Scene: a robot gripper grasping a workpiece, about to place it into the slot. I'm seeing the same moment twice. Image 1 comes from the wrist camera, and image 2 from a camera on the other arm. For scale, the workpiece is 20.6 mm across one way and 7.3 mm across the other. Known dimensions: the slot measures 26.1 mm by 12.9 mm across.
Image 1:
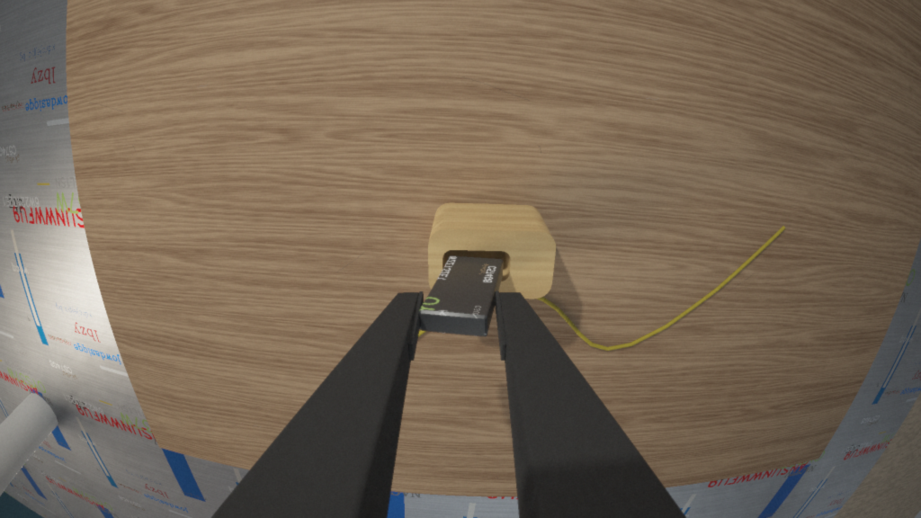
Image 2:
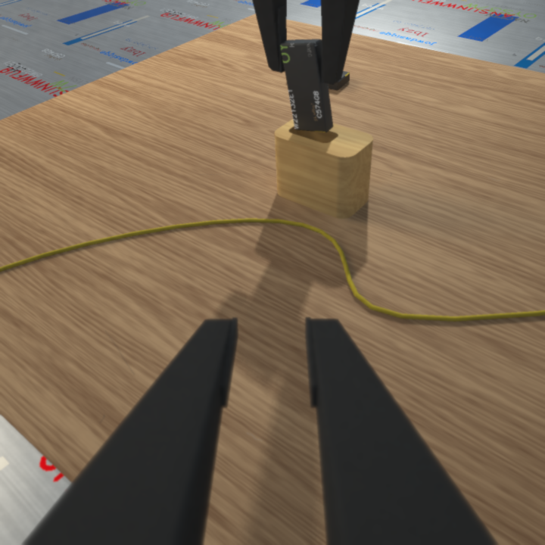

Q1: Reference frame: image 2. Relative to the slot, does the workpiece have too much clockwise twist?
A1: No.
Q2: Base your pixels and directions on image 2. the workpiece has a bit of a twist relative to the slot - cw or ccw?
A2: ccw
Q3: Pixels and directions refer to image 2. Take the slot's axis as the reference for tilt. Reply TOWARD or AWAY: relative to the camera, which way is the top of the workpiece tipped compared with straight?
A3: AWAY
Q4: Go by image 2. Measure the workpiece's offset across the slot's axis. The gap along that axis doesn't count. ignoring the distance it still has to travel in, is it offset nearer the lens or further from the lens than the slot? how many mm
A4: further from the lens, 1 mm
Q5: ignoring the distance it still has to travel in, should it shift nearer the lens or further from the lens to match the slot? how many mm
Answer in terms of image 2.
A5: nearer the lens, 1 mm
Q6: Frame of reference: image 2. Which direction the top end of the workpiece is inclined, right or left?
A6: It is inclined to the left.
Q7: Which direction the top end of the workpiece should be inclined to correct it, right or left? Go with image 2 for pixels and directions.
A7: It should be inclined to the right.
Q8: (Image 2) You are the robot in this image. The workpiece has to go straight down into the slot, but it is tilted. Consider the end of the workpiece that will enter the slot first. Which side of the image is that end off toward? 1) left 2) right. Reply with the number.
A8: 2
